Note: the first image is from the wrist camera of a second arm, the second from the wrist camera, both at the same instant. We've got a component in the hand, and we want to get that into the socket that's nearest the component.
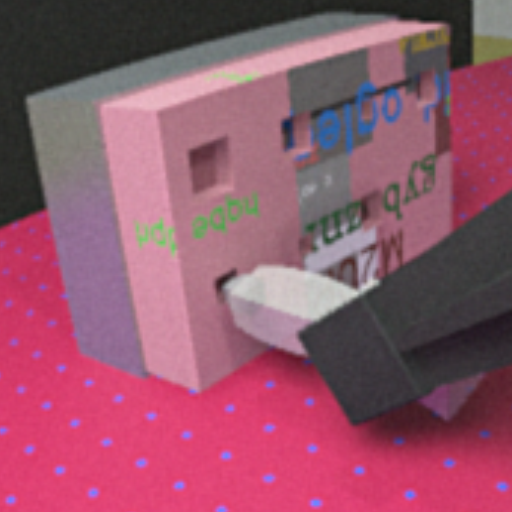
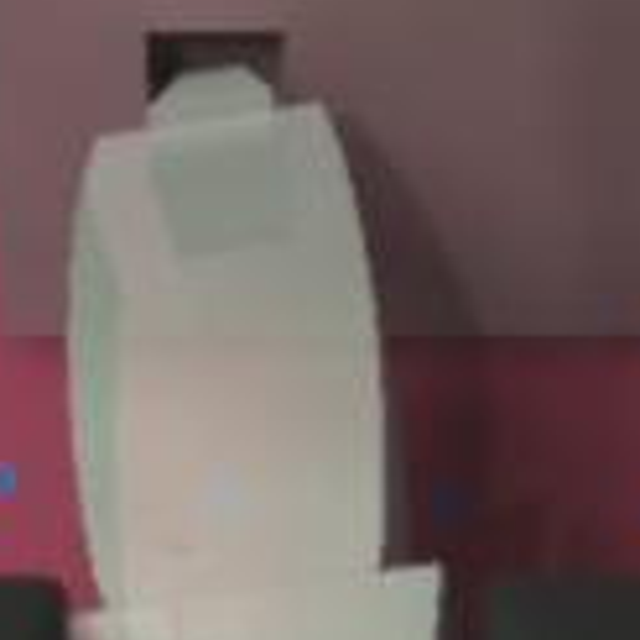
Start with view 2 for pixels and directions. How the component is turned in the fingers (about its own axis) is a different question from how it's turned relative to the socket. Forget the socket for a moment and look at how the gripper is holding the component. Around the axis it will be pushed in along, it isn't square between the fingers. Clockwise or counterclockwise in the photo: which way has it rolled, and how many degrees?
counterclockwise, 9 degrees

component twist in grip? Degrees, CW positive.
-9°

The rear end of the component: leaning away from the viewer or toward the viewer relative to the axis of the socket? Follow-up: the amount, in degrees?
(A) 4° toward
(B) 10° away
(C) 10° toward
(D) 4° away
D

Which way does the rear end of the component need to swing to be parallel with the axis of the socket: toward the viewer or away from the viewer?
Toward

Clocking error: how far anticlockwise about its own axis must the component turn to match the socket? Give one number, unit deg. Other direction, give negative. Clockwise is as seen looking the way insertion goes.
-9

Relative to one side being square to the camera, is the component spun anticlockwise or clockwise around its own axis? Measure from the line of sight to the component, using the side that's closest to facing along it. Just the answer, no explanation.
Anticlockwise

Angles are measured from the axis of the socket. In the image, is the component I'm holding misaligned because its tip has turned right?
No

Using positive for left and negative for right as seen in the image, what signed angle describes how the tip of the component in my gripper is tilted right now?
4°
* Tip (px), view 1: (228, 289)
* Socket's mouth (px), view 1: (227, 287)
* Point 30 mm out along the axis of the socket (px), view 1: (319, 314)
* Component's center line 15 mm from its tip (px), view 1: (275, 303)
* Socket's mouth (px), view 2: (215, 82)
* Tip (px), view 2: (217, 90)
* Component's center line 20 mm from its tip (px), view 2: (238, 378)
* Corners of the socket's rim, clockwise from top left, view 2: (144, 32), (284, 32), (284, 130), (149, 130)
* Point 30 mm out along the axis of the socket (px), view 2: (206, 511)
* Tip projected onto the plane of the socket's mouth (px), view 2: (217, 85)
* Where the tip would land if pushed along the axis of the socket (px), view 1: (227, 288)

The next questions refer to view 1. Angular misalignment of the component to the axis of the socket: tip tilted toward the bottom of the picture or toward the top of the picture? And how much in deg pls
1° up
